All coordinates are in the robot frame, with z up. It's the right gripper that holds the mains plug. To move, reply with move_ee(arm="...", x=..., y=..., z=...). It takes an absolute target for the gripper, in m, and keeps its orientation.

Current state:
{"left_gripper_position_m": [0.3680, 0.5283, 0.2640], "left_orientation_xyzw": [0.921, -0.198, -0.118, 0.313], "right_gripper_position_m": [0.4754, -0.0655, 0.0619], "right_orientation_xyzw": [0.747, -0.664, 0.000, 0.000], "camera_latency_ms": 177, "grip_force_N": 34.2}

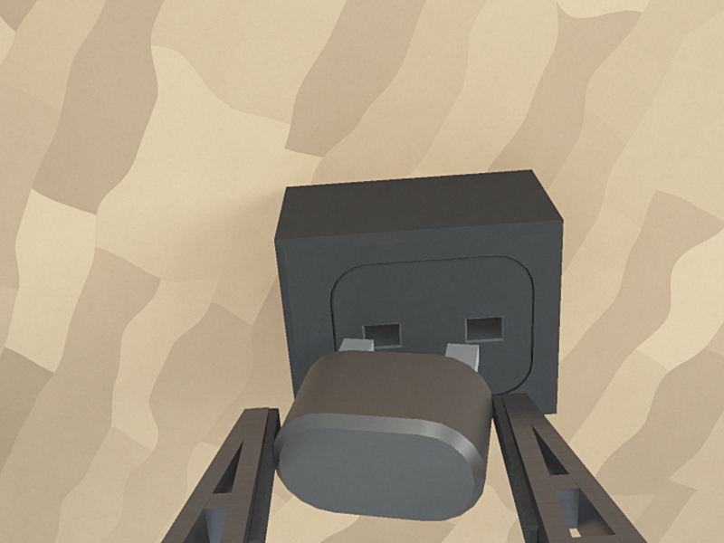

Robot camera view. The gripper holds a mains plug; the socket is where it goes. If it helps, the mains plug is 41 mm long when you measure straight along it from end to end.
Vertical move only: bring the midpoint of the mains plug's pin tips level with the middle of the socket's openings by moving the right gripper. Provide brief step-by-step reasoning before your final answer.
Now at [0.4754, -0.0655, 0.0619]
Move by [0.0000, 0.0000, -0.0046]
x: 0.4754 + 0.0000 = 0.4754
y: -0.0655 + 0.0000 = -0.0655
z: 0.0619 - 0.0046 = 0.0573
=> move_ee(arm="right", x=0.4754, y=-0.0655, z=0.0573)
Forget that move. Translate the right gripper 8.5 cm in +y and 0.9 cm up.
move_ee(arm="right", x=0.4754, y=0.0195, z=0.0709)
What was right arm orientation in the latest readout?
[0.747, -0.664, 0.000, 0.000]
